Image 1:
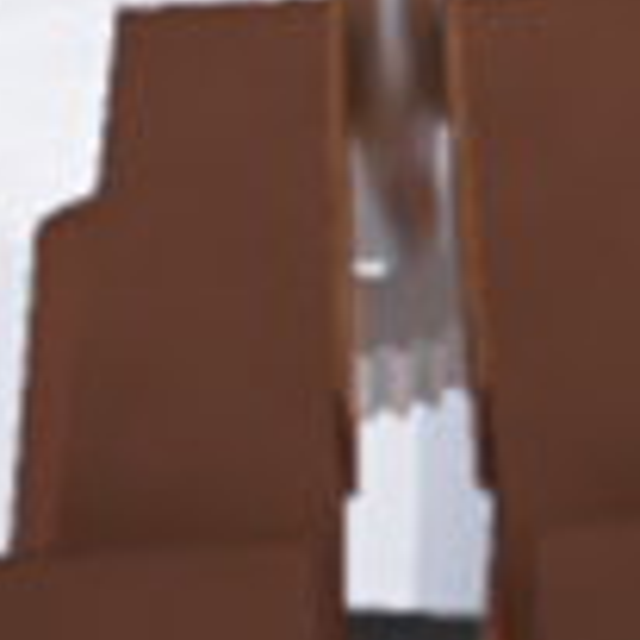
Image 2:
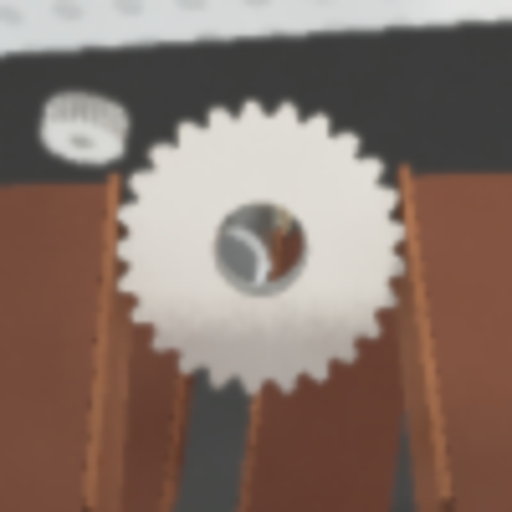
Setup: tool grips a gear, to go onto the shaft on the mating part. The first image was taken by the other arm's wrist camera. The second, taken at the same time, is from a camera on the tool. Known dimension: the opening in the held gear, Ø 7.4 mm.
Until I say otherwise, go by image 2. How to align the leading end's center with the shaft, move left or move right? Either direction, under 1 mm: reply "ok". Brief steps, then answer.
Leading end at (260, 239), shaft at (229, 265)
Gap along the axis ≈ 2.5 mm
Pushed straight on, it lands at (261, 236)
Its miss has a component of 32.9 px right
Scale that way ≈ 11.7 px/mm
Offset = 32.9 / 11.7 = 2.8 mm
Final answer: left

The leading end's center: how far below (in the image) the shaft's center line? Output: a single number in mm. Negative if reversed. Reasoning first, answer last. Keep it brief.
Leading end at (260, 239), shaft at (229, 265)
Gap along the axis ≈ 2.5 mm
Pushed straight on, it lands at (261, 236)
Its miss has a component of 29.2 px up in the image
Scale that way ≈ 11.64 px/mm
Offset = 29.2 / 11.64 = 2.5 mm
Final answer: -2.5
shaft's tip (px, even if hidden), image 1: (404, 241)
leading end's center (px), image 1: (372, 234)
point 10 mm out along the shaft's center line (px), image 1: (409, 320)
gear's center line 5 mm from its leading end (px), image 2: (260, 245)
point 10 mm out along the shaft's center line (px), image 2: (220, 281)
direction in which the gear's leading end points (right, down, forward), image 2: [-0.03, -0.08, 1.00]
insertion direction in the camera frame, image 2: [0.01, -0.09, 1.00]
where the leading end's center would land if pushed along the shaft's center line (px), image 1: (371, 213)

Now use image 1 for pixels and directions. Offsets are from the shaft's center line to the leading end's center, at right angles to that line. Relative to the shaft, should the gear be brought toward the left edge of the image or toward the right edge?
It should be brought toward the right edge.

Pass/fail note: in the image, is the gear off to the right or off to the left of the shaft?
Off to the left

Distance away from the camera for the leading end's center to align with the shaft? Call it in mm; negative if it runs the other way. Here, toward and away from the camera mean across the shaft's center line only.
-2.9
